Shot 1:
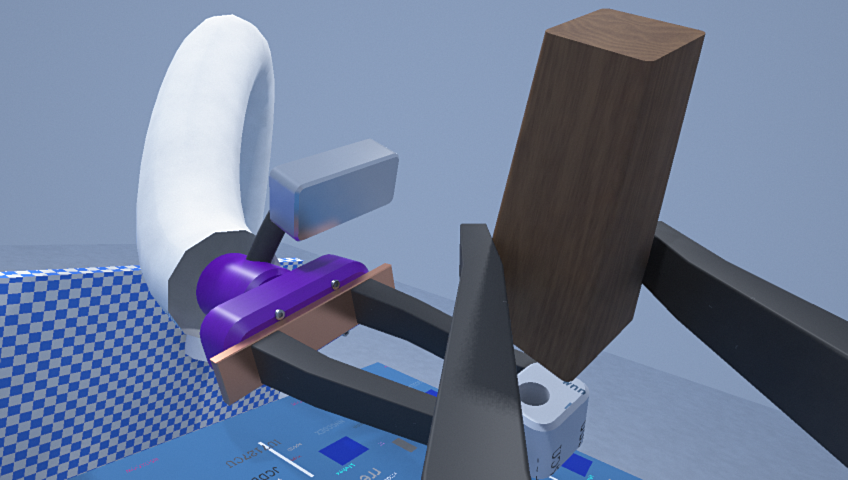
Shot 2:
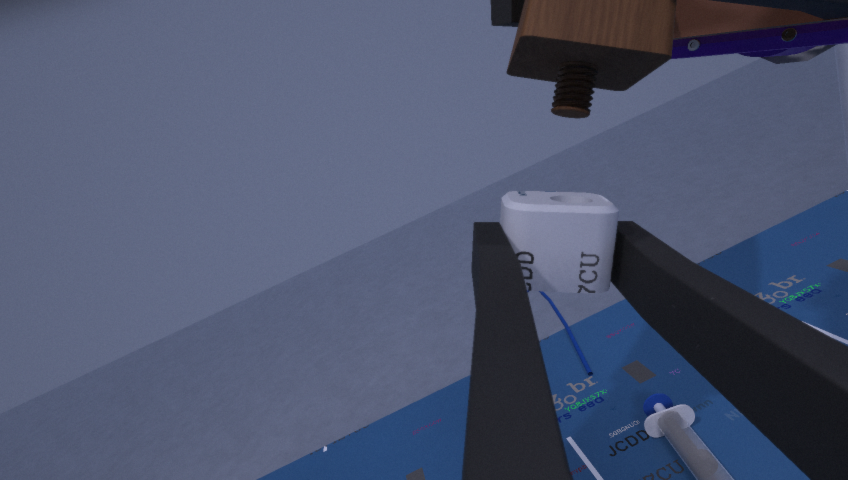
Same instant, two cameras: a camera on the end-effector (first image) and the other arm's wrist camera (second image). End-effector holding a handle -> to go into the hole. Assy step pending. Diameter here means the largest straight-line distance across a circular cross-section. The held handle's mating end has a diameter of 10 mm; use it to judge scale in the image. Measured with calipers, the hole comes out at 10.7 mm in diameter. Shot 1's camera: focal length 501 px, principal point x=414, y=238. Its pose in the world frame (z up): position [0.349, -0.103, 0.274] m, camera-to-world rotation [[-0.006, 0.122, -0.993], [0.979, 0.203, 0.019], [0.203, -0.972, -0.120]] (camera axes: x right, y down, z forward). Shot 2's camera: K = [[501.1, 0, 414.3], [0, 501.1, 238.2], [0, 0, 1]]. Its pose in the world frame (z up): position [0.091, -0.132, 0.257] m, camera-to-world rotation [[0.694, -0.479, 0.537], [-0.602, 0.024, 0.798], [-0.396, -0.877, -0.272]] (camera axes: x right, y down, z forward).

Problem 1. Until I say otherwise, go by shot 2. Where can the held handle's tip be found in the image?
x=569, y=114
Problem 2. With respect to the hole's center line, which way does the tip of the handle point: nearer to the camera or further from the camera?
nearer
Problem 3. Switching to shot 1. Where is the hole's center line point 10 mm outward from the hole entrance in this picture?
x=534, y=369
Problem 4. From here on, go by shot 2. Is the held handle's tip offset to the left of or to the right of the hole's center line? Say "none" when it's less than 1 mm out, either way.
left
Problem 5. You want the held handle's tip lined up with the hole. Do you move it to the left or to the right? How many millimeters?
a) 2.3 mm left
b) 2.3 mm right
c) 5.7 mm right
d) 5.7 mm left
b
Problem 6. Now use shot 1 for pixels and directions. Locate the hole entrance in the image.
x=532, y=393
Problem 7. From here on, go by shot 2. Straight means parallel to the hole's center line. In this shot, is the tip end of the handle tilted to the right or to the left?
It's tilted to the left.
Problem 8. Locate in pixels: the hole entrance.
x=571, y=199
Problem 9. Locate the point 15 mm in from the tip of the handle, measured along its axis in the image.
x=580, y=54
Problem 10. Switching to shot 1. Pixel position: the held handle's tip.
x=545, y=340
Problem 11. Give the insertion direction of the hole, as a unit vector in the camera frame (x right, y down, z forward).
[0.05, 0.90, 0.44]
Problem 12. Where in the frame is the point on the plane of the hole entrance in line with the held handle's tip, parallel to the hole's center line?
x=541, y=393
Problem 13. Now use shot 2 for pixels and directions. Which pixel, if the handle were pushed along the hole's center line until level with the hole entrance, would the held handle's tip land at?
x=562, y=197
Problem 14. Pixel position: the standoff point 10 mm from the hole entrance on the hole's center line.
x=574, y=160
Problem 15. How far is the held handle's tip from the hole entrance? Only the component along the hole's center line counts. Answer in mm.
21.5 mm
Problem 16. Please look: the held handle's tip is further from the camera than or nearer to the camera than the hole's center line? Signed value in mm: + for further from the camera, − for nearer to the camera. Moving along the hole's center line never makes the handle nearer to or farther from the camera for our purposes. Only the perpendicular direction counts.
1.6
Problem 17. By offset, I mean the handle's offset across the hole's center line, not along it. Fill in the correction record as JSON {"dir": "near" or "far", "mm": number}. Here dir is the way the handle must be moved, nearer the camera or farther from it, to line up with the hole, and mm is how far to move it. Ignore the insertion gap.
{"dir": "near", "mm": 1.6}
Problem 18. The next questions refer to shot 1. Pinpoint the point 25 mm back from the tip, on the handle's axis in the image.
x=560, y=281
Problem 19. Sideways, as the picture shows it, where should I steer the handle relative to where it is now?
Further left
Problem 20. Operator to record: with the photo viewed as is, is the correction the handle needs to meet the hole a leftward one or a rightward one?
Leftward
